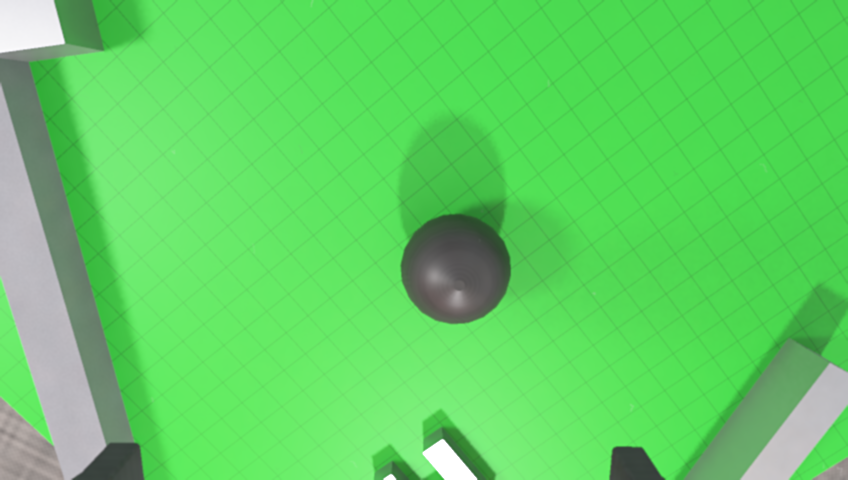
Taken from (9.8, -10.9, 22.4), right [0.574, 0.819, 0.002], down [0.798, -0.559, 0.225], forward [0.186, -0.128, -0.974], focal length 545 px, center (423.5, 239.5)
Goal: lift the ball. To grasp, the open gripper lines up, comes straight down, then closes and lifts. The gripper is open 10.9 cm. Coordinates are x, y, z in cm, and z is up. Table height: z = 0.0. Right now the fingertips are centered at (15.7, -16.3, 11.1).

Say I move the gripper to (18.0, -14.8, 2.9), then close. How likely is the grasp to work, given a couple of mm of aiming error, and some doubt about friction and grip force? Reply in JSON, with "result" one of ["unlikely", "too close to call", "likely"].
{"result": "unlikely"}
